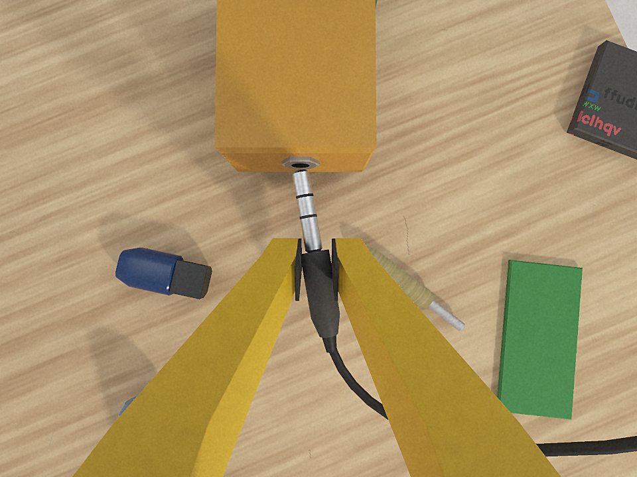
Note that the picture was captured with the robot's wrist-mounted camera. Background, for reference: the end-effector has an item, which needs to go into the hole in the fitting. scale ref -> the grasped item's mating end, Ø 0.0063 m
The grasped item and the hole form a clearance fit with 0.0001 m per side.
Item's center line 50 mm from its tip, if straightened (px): (299, 309)
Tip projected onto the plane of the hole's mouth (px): (300, 165)
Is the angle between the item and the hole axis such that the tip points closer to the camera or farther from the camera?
Closer
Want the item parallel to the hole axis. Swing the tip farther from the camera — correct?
Yes
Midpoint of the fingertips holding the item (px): (316, 253)
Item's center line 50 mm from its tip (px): (323, 306)
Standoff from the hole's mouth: 2.0 mm
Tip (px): (300, 170)
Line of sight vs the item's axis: 79.2 degrees
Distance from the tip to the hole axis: 0.1 mm
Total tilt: 10.2 degrees
